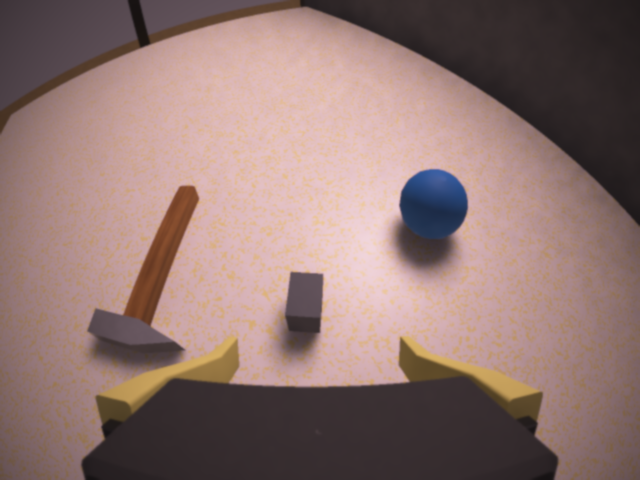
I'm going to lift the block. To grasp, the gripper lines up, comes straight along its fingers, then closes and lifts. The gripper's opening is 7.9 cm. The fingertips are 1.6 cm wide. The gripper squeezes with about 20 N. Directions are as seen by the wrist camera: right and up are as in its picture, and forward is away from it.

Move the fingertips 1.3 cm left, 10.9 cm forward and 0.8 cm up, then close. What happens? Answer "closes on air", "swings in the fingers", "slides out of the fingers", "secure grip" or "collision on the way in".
secure grip

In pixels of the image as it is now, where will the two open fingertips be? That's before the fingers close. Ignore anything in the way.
(255, 297) and (351, 296)

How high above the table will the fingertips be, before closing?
2.3 cm

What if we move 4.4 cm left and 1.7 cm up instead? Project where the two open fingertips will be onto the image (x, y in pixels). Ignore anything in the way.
(156, 313) and (308, 319)

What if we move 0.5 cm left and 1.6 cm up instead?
(226, 321) and (390, 320)

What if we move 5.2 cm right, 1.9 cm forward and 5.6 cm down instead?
(339, 429) and (463, 416)

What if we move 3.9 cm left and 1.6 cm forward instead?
(180, 337) and (320, 343)

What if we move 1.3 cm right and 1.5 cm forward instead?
(269, 344) and (416, 340)

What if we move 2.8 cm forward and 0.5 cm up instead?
(250, 328) and (388, 327)

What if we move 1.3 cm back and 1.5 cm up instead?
(229, 330) and (407, 329)

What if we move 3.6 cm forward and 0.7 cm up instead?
(252, 321) and (385, 320)
